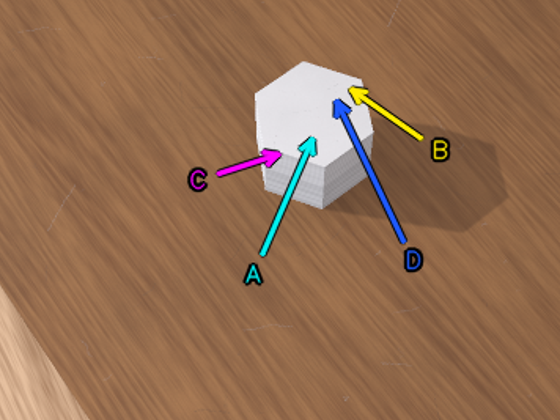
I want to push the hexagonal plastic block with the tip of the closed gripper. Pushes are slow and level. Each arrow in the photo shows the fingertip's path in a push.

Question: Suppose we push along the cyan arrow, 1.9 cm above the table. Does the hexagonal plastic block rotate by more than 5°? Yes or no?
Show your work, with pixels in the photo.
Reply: The push goes from [262, 253] to [312, 139].
In the photo, it goes mostly up.
The center of mass is at [312, 135].
The push's line passes through the center of mass.
Pushing up, through the center of mass, slides it with almost no turn.
Answer: No
